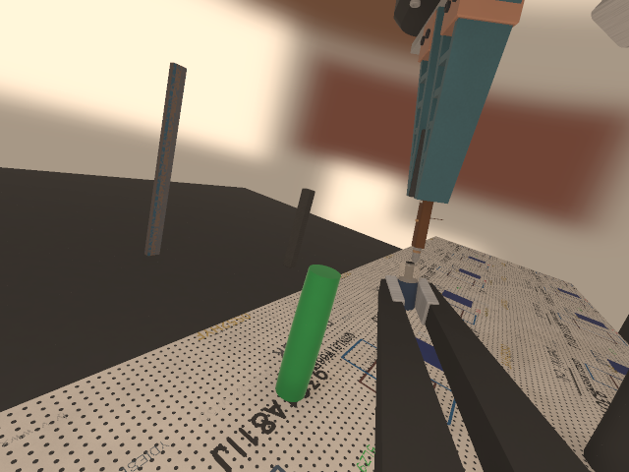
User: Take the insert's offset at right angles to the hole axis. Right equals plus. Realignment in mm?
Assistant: -2.0 mm

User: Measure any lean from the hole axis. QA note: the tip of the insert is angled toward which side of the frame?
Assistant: Left

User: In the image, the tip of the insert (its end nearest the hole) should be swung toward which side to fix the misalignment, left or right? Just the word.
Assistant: right

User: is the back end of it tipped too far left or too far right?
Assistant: right
